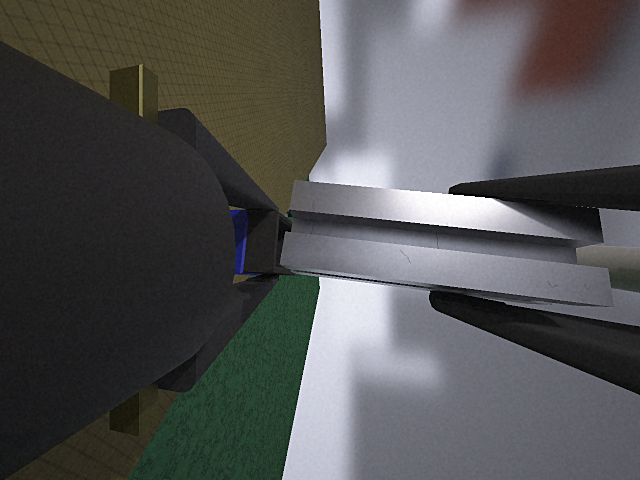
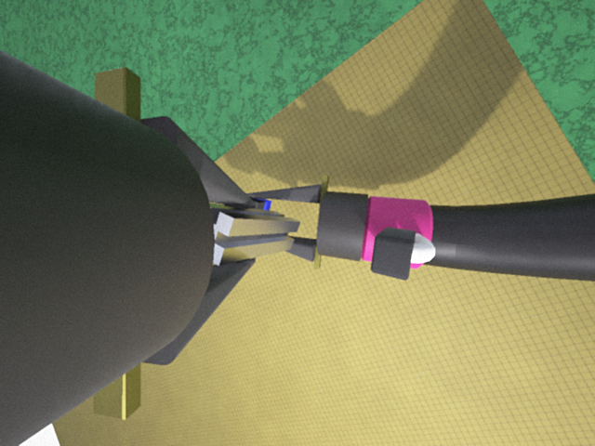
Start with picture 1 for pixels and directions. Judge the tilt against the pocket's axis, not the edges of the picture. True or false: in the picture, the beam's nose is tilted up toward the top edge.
True

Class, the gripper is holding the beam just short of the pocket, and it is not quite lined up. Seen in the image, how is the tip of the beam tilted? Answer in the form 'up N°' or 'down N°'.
up 7°

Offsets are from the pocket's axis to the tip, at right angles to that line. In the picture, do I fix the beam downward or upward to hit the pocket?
Fix it downward in the picture.

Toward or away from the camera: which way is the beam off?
Toward the camera

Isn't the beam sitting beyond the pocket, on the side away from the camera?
No

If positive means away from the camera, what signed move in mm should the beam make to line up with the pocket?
+68 mm

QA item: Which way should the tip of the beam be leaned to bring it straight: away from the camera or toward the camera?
The tip should be leaned 9° away from the camera.

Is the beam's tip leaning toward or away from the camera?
It's leaning toward the camera.
